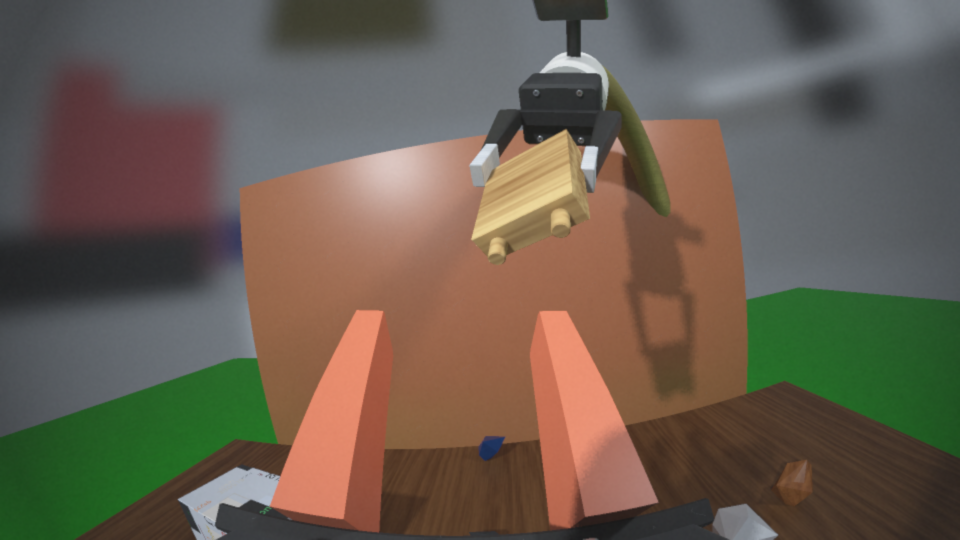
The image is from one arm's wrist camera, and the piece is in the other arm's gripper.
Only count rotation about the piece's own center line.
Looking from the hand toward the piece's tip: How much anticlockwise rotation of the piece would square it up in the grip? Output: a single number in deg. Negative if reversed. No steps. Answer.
+27.5
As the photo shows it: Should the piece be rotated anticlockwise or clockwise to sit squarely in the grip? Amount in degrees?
Clockwise, 27.5°
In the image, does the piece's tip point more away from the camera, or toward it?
Toward
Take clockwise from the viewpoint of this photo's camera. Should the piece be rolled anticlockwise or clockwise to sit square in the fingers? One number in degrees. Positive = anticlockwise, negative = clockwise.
-27.5
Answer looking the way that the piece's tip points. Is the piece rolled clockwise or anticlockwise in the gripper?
Clockwise
